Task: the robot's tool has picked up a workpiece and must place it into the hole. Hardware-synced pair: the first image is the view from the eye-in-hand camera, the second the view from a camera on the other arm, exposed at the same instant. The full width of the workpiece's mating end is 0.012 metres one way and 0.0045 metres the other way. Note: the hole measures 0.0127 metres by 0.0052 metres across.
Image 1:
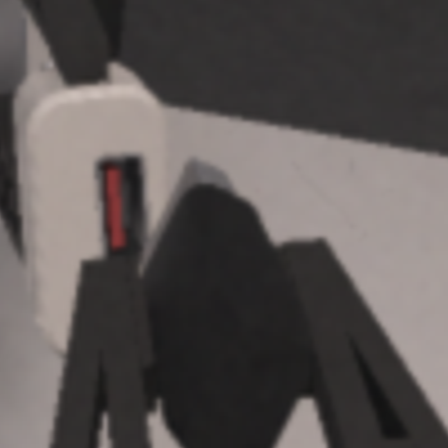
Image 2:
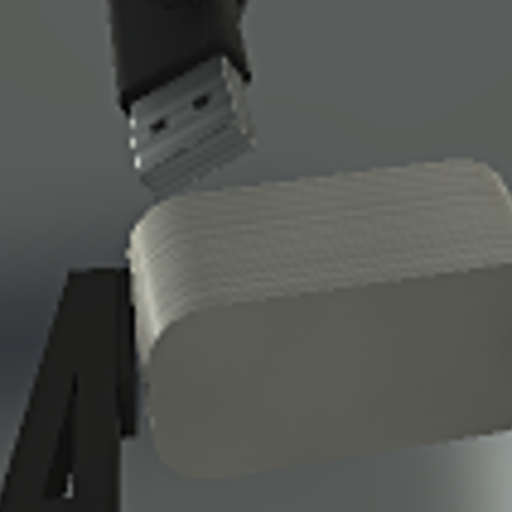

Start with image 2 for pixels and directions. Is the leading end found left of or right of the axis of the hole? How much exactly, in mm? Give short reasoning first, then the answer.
Leading end at (197, 162), hole at (301, 276)
Gap along the axis ≈ 24.0 mm
Pushed straight in, it lands at (234, 309)
Its miss has a component of 73.3 px left
Scale that way ≈ 11.31 px/mm
Offset = 73.3 / 11.31 = 6.5 mm
=> left, 6.5 mm
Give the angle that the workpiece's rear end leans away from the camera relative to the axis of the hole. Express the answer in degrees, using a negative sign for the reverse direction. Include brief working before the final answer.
Leading end at (197, 162)
20 mm back along its center line: (178, 48)
If it were straight, that would be at (173, 66)
The difference has a component of 16.2 px closer to the camera
At about 7.6 px/mm, that's 16.2 / 7.6 = 2.1 mm
Its rear end leans asin(2.1 / 20) = 6° that way, so its leading end points farther from the camera
=> -6
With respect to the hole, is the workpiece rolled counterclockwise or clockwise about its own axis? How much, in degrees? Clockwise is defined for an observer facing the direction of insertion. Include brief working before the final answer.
Across its leading end, its midline runs from (148, 190) to (247, 134)
Matched to the hole, that would run from (139, 168) to (255, 156)
So it's rolled about 30° clockwise
=> clockwise, 30°
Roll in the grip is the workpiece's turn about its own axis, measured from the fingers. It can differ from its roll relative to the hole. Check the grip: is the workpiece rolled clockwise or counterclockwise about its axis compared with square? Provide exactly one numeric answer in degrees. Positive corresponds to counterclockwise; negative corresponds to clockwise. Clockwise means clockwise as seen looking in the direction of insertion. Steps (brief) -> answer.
Across its leading end, its midline runs from (148, 190) to (247, 134)
Square in the fingers, that would run from (139, 168) to (255, 156)
So it's rolled about 30° clockwise
=> -30
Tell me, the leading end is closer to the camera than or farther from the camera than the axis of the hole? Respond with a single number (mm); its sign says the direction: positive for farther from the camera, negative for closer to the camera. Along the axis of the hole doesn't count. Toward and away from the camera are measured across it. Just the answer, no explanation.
1.3
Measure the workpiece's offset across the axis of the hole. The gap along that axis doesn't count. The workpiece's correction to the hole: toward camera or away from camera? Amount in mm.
Toward camera, 1.3 mm.
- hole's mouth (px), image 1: (123, 209)
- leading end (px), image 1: (184, 214)
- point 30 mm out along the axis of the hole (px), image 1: (176, 292)
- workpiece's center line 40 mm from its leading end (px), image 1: (239, 379)
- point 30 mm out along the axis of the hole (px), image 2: (246, 103)
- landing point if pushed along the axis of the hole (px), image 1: (140, 157)
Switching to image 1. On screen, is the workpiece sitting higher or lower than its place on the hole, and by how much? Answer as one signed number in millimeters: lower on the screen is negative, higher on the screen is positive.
+6.3 mm
